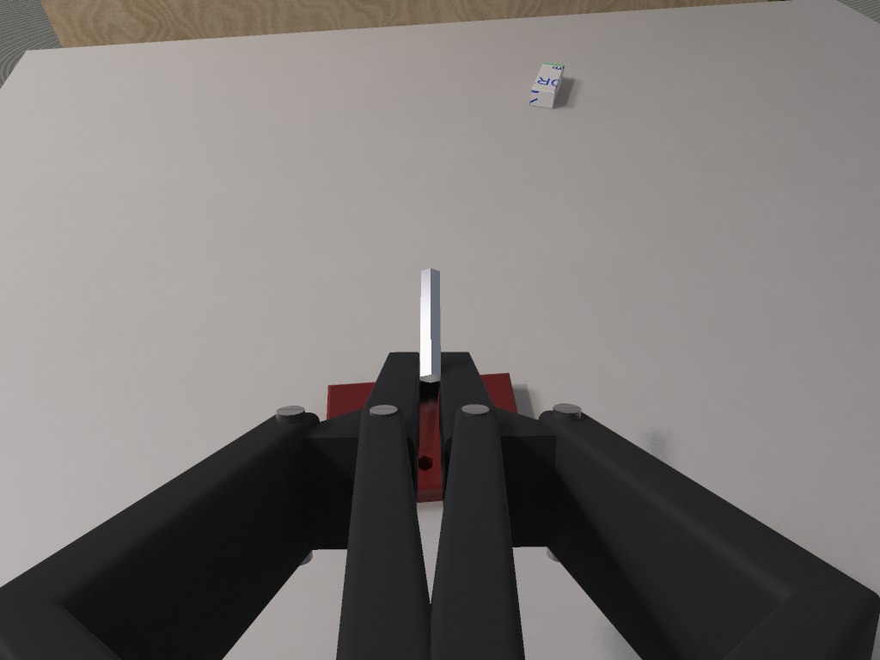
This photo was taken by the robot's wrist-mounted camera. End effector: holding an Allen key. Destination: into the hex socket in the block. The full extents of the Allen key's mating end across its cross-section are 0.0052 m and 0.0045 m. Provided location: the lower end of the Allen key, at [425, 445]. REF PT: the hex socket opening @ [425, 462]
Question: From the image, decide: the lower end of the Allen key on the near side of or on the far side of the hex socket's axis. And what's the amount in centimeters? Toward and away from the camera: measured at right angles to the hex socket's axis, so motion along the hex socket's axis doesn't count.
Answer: far side, 0.13 cm

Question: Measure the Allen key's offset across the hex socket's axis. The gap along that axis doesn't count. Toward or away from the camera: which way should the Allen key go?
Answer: Toward the camera

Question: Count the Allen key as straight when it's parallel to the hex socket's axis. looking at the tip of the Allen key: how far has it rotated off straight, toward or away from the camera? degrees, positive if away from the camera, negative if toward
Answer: +16°

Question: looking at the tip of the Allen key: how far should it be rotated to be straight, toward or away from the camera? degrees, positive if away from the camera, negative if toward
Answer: -16°

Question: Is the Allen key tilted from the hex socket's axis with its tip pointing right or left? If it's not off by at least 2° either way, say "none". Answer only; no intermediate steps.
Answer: none

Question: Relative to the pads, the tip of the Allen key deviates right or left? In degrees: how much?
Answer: left, 1°

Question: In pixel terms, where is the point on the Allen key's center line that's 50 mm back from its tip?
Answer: [428, 396]

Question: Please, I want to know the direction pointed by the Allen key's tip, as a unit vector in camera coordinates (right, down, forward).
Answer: [-0.04, 0.43, 0.90]

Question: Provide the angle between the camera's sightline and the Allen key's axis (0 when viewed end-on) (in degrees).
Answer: 14°

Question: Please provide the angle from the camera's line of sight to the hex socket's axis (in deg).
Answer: 28°

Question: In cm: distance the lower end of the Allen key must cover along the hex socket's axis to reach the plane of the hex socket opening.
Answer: 0.94 cm

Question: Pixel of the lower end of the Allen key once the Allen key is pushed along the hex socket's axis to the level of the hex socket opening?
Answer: [425, 459]
